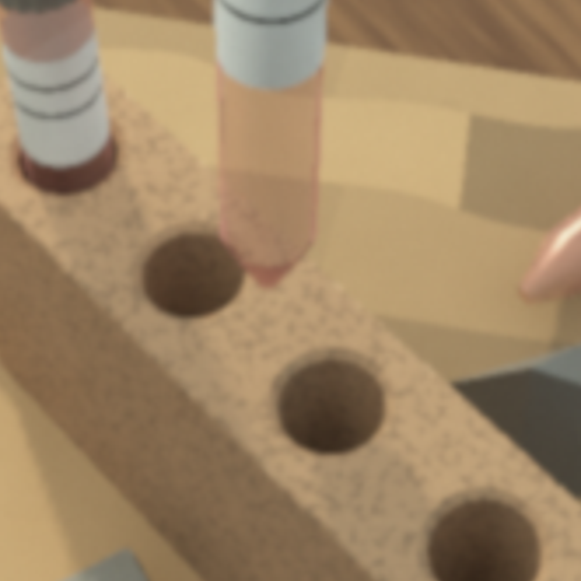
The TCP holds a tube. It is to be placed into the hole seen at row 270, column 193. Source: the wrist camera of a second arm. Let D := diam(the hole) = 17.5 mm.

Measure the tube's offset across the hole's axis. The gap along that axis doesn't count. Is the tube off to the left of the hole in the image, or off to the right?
It's off to the right.
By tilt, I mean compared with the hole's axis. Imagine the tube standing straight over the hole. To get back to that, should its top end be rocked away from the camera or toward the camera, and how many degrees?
Toward the camera, 2 degrees.
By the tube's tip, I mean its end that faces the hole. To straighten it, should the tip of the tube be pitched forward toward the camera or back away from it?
The tip should be pitched back away from the camera.
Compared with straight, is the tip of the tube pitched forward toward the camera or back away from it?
The tip is pitched forward toward the camera.
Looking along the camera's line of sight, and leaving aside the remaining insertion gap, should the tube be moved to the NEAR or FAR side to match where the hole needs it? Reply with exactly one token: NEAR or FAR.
FAR
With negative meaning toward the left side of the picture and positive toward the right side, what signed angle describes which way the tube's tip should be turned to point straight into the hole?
+2°
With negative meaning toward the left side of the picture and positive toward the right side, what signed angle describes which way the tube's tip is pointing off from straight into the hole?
-2°
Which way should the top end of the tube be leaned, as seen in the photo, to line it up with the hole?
Left
